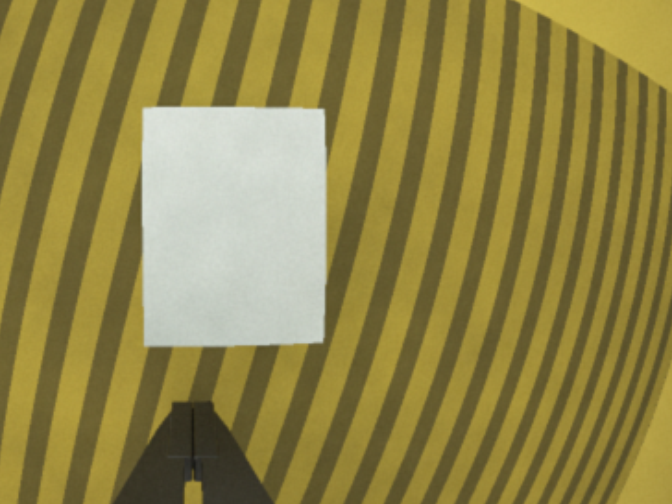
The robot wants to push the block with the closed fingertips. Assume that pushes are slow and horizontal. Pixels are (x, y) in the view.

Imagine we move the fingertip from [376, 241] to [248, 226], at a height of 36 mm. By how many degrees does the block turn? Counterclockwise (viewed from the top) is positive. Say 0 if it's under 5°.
0
